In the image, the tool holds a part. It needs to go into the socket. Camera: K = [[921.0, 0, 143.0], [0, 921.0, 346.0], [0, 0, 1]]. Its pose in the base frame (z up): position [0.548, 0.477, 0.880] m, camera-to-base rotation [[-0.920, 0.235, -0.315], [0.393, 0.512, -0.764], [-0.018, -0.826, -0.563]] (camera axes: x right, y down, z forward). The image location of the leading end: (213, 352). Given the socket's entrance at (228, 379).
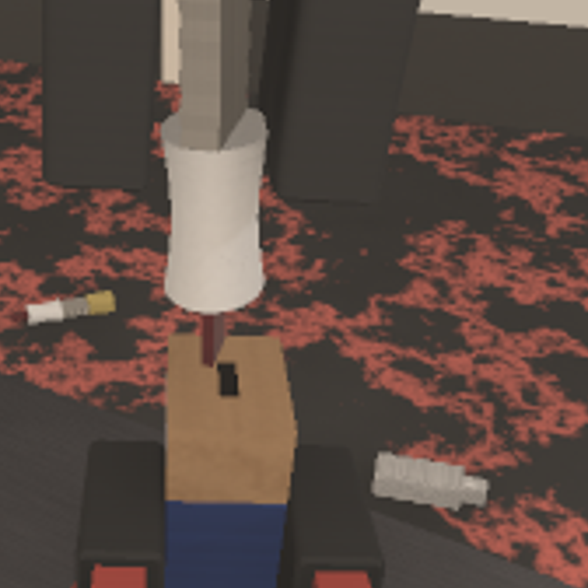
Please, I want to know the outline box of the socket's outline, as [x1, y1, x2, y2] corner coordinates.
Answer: [217, 362, 239, 398]

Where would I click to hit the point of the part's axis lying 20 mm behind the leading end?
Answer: (215, 155)

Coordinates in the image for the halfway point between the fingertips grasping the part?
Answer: (206, 151)

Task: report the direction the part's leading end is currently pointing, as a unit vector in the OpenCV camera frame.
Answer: [0.04, 0.83, 0.56]

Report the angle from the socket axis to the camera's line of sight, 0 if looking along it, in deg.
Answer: 54

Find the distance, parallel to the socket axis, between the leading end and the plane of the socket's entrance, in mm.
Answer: 3 mm

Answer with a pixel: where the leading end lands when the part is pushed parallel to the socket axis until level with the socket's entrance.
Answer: (212, 373)

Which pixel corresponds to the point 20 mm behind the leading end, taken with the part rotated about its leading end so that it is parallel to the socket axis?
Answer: (226, 155)

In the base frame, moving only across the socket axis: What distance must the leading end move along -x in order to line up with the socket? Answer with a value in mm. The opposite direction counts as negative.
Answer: 1

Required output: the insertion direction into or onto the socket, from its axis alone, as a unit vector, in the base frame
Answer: [0.03, -0.01, -1.00]

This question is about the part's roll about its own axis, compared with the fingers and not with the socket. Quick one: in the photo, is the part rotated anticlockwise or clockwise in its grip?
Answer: It's rotated clockwise in its grip.

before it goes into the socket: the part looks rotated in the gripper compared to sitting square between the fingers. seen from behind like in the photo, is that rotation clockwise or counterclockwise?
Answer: clockwise

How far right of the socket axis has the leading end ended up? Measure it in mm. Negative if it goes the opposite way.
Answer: -2

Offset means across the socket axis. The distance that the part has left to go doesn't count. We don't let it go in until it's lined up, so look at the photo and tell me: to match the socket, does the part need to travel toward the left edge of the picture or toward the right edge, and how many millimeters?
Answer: Toward the right edge, 2 mm

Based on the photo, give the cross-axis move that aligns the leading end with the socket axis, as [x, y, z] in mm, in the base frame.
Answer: [-1.0, 1.5, 0.0]

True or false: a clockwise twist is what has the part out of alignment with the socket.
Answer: True

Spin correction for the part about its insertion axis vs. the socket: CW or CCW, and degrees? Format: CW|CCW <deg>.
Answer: CCW 17

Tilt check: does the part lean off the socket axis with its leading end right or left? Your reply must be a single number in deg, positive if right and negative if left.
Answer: 3

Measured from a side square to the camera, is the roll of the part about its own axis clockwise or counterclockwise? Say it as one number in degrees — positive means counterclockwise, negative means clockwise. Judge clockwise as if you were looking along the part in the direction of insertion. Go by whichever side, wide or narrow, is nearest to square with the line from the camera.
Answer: -14
